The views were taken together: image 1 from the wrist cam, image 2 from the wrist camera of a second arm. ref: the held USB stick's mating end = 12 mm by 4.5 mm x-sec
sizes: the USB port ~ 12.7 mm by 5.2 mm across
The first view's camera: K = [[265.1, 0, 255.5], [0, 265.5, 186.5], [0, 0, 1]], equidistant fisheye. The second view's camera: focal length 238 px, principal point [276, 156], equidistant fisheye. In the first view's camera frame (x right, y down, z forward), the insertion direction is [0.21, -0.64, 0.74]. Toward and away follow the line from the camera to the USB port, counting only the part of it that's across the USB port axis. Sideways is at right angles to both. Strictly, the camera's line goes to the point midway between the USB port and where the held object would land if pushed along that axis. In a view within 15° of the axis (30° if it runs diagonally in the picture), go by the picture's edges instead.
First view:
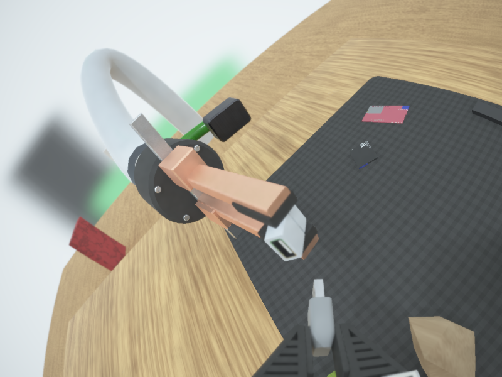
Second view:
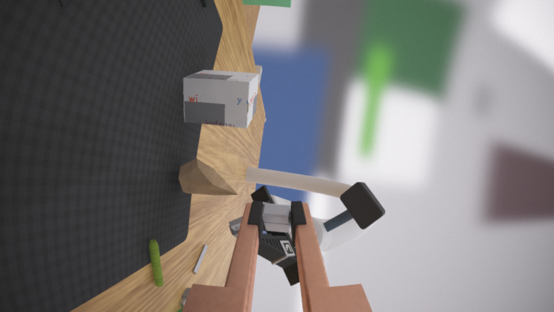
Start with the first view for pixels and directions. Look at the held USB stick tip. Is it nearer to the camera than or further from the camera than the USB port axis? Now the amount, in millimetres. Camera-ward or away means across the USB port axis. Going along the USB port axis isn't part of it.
26.1 mm further
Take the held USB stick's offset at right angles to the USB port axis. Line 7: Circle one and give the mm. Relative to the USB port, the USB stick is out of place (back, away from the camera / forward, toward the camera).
Back, away from the camera, 26.1 mm
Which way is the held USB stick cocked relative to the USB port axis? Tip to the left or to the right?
Left
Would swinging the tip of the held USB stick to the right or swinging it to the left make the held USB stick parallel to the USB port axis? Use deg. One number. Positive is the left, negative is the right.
-8
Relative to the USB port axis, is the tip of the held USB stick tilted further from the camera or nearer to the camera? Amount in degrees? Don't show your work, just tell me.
5° further
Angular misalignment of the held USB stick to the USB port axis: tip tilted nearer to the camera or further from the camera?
Further
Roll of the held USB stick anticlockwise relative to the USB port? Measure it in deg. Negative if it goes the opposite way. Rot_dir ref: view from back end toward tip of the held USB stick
-31
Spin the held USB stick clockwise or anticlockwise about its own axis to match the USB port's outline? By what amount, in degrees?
31° anticlockwise
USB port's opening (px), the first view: [283, 248]
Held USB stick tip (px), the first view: [317, 285]
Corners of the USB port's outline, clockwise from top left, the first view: [270, 241], [280, 238], [296, 255], [286, 258]
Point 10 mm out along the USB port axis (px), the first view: [279, 268]
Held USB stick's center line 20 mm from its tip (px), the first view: [320, 321]
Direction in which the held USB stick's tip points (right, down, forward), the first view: [0.08, -0.58, 0.81]
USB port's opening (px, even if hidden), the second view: [278, 225]
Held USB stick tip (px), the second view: [236, 221]
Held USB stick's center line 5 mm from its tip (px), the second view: [238, 223]
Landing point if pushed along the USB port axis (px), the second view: [236, 220]
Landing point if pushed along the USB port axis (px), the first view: [317, 282]
